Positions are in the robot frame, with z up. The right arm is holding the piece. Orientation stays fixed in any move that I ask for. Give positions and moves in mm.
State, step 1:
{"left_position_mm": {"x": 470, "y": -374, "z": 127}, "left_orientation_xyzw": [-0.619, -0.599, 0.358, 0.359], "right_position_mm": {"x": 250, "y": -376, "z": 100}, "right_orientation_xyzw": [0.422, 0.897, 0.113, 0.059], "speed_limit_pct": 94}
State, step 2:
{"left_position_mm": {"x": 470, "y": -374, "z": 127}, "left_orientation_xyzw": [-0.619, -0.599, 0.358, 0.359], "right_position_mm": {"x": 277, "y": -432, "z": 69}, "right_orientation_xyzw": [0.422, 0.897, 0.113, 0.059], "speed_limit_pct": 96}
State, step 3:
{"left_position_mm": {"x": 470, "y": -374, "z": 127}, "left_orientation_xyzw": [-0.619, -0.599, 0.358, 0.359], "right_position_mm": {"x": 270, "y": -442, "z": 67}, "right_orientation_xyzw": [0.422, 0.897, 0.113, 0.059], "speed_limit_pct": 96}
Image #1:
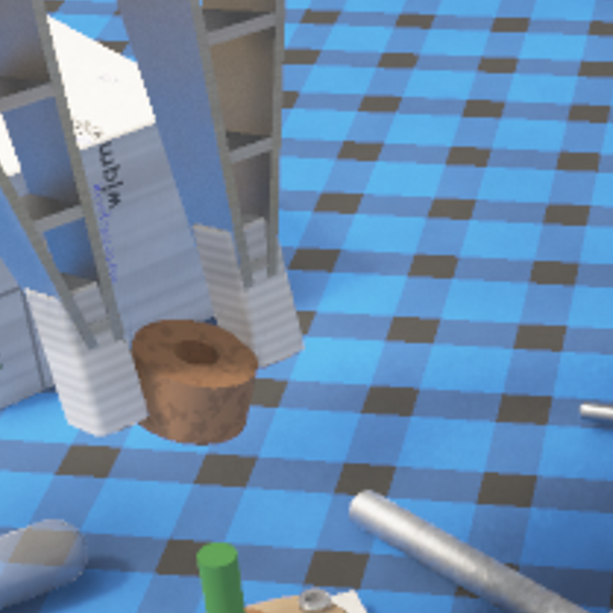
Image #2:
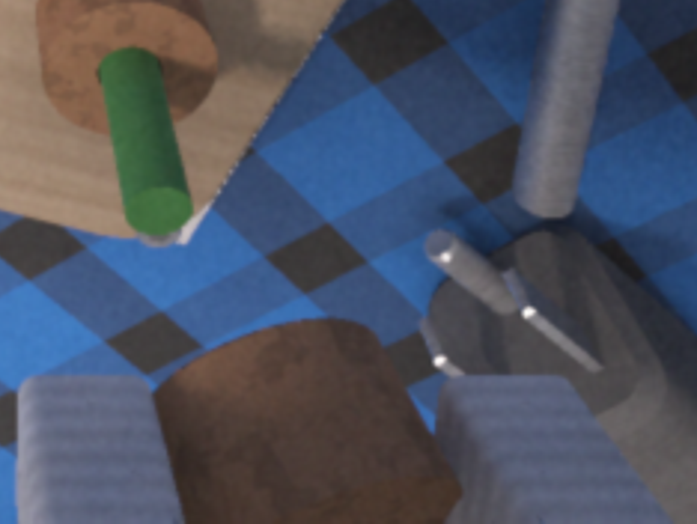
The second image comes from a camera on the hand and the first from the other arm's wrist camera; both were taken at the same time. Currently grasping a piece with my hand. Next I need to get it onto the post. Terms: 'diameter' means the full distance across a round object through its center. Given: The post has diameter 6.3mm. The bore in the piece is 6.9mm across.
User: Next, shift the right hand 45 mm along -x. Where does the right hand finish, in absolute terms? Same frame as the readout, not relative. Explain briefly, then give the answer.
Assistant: Now at {"x": 270, "y": -442, "z": 67}
Move by {"x": -45, "y": 0, "z": 0}
x: 270 - 45 = 225
y: -442 + 0 = -442
z: 67 + 0 = 67
=> {"x": 225, "y": -442, "z": 67}
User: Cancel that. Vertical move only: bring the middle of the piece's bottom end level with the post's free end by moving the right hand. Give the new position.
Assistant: {"x": 270, "y": -442, "z": 45}
